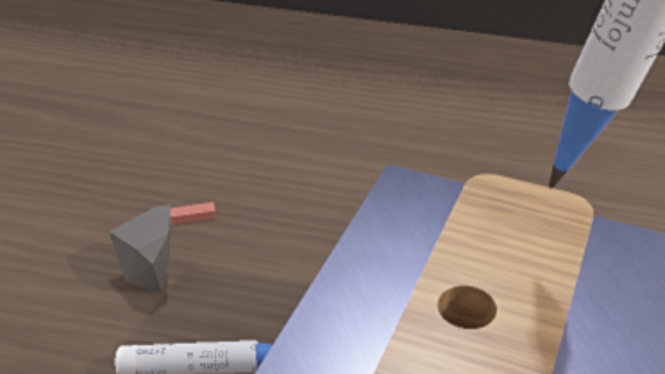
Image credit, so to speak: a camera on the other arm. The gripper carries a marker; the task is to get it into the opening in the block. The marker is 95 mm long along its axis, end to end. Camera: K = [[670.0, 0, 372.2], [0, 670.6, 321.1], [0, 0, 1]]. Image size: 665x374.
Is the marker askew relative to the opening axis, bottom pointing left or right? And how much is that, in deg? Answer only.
10° left
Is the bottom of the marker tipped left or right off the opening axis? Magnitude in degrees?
10° left
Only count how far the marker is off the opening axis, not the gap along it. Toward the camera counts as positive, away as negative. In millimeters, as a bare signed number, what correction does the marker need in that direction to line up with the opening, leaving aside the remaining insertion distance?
29
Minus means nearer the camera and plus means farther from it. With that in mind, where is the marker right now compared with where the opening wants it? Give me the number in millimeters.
+29 mm
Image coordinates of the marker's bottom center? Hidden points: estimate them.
(550, 187)
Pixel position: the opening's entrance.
(467, 306)
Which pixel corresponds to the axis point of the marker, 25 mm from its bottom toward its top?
(589, 109)
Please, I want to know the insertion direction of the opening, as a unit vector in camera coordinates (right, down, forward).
[-0.02, 0.66, 0.75]
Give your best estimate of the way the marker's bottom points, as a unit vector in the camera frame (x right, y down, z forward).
[-0.18, 0.60, 0.78]
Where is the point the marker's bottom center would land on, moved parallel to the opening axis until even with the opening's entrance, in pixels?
(533, 249)
